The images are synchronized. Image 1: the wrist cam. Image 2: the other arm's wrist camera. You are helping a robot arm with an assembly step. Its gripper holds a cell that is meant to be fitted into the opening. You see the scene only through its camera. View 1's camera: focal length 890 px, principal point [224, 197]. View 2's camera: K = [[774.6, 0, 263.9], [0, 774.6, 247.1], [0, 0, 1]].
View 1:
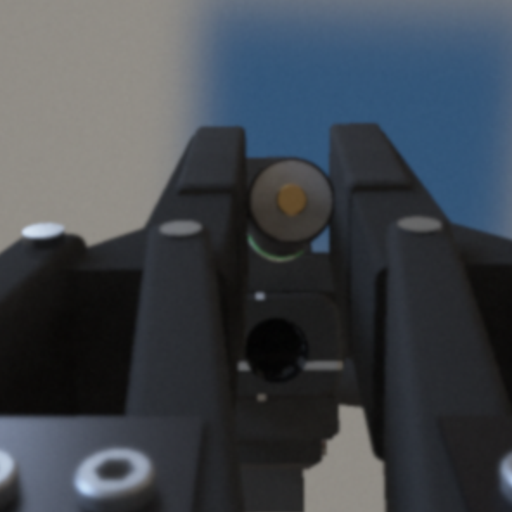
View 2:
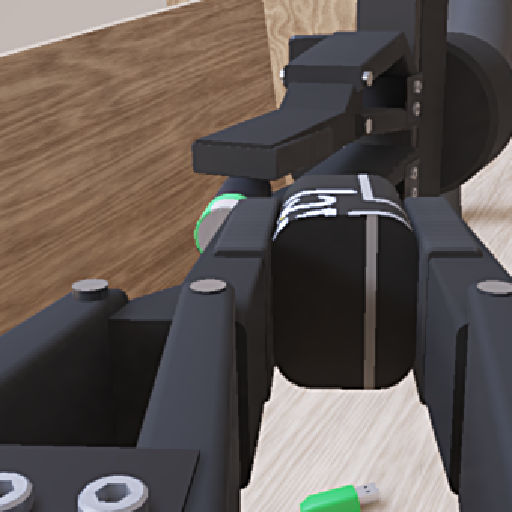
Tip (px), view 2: [225, 236]
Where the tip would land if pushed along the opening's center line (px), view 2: [219, 251]
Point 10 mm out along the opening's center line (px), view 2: [343, 235]
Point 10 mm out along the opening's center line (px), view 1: [278, 352]
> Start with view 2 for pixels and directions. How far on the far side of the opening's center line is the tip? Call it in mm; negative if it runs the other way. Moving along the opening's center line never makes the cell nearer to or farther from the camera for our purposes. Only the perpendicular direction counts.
6.2
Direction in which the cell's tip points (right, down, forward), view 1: [0.02, 0.12, 0.99]
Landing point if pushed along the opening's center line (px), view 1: [277, 232]
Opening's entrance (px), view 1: [276, 350]
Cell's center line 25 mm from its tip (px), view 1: [284, 216]
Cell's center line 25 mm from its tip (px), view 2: [238, 211]
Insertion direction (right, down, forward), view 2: [-0.08, 0.28, -0.96]
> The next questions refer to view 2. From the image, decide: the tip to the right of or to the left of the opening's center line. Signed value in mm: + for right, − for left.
-25.9
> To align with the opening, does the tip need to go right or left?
Right
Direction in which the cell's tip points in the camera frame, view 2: [-0.08, 0.28, -0.96]
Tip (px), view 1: [279, 227]
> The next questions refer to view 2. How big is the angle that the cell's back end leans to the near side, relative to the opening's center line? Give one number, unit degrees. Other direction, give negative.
0
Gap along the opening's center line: 11.3 mm
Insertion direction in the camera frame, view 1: [0.02, 0.12, 0.99]
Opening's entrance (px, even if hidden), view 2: [344, 247]
